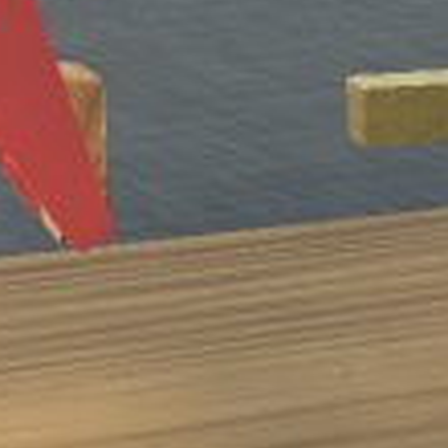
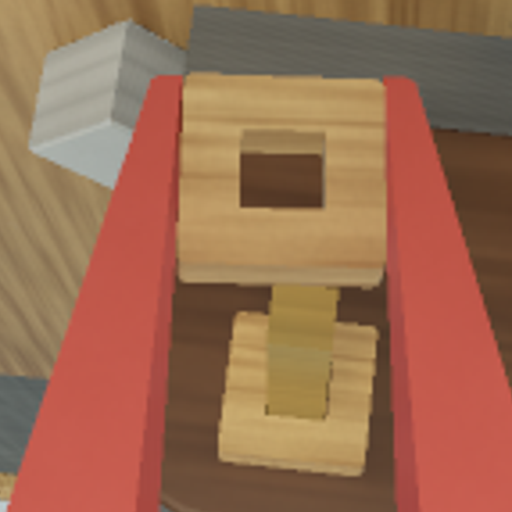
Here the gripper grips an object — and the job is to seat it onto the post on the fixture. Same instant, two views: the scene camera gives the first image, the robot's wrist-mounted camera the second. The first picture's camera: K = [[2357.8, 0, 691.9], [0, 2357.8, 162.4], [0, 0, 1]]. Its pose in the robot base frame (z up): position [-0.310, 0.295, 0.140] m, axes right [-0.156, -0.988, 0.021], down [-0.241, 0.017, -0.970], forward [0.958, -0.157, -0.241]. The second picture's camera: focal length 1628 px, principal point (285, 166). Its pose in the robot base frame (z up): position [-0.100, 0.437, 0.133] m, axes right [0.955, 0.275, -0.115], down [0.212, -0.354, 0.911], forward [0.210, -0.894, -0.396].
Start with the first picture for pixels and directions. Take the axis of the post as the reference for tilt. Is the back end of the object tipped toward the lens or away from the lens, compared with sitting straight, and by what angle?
Away from the lens, 3°

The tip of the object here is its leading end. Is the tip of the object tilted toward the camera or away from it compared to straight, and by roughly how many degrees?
Toward the camera, 3°

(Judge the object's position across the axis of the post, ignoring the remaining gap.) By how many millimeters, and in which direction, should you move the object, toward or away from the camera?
2.1 mm away from the camera
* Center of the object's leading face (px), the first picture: (95, 149)
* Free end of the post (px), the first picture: (356, 112)
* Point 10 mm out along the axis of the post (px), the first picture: (263, 119)
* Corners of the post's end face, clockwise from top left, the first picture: (346, 76), (364, 88), (365, 148), (347, 134)
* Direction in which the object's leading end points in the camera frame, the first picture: [0.93, -0.07, 0.36]
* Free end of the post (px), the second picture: (302, 316)
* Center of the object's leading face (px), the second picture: (280, 191)
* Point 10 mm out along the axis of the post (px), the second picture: (304, 281)
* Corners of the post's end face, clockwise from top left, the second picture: (273, 281), (338, 288), (331, 351), (265, 343)
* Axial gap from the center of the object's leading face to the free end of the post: 27.9 mm
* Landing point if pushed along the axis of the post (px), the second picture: (279, 301)
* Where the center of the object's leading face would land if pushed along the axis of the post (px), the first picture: (362, 128)
